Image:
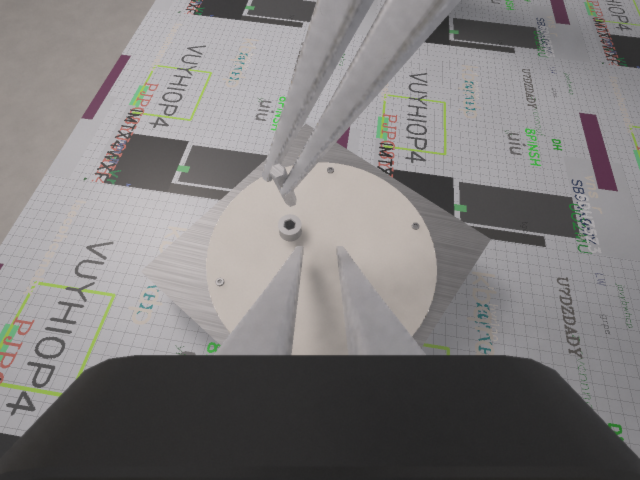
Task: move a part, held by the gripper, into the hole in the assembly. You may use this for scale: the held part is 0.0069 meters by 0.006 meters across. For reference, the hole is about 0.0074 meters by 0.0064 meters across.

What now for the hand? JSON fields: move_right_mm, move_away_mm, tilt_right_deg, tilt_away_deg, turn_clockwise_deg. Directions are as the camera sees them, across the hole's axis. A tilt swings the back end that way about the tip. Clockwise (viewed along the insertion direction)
{"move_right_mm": -2.3, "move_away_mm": -2.1, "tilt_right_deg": 5, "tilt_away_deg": 18, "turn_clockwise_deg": 0}
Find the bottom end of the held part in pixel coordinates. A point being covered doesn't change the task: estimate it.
(291, 201)
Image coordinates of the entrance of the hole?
(289, 224)
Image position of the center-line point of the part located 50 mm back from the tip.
(277, 171)
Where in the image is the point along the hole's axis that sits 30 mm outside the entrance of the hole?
(286, 197)
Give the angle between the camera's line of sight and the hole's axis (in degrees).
29°
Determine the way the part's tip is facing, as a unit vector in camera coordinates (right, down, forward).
[0.03, 0.14, 0.99]
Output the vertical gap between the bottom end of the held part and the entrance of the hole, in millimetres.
22.8 mm
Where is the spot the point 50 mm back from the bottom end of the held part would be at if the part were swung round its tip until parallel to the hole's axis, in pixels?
(285, 139)
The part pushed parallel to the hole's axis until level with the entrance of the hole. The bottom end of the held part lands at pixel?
(293, 221)
